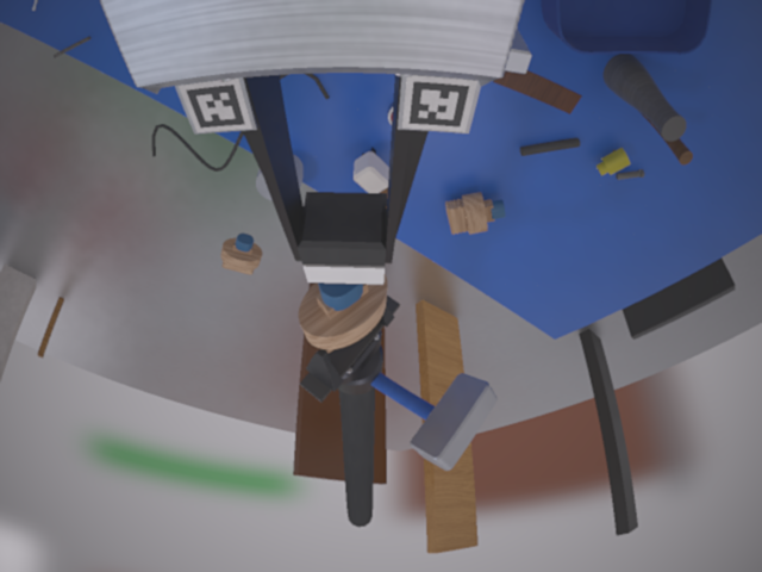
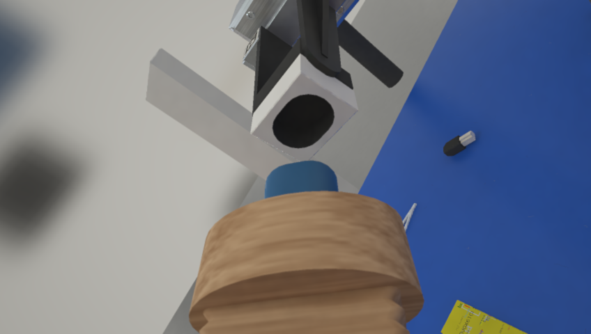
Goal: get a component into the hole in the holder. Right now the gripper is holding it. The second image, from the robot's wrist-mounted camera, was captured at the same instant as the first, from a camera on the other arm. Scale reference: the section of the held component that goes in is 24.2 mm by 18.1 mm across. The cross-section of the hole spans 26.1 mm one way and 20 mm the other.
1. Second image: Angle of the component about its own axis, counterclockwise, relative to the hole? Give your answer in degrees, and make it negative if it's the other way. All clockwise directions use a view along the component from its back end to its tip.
-41

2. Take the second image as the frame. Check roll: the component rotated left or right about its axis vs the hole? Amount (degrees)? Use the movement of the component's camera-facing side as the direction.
41 deg right

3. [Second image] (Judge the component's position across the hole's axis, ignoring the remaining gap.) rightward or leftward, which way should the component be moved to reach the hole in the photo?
rightward

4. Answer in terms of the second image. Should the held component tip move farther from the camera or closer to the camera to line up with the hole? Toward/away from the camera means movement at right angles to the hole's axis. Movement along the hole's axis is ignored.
Closer

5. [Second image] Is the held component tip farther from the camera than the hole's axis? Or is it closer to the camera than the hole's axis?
Farther

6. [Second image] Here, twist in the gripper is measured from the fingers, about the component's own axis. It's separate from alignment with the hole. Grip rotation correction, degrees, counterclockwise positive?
-13°

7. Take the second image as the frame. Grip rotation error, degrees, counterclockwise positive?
+13°

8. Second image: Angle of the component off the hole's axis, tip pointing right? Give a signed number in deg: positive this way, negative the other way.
0
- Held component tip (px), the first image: [340, 278]
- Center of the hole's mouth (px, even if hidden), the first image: [347, 256]
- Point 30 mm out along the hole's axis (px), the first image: [350, 286]
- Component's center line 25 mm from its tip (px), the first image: [343, 298]
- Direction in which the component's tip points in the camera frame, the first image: [0.03, -0.45, -0.89]
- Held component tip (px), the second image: [301, 181]
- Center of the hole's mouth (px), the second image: [303, 122]
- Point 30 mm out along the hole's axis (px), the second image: [304, 175]
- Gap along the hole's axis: 26.8 mm
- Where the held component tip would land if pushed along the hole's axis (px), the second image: [300, 134]
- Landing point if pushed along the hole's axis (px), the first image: [336, 251]
